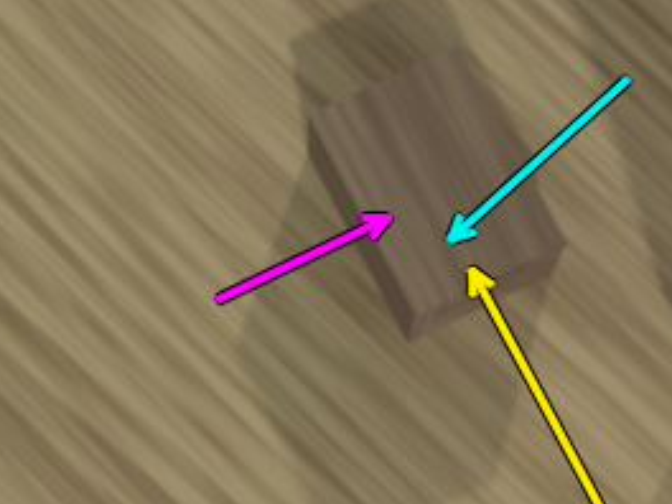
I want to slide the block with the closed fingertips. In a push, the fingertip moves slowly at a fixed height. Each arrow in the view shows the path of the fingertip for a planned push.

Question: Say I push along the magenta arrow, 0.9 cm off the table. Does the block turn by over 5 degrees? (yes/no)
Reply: no
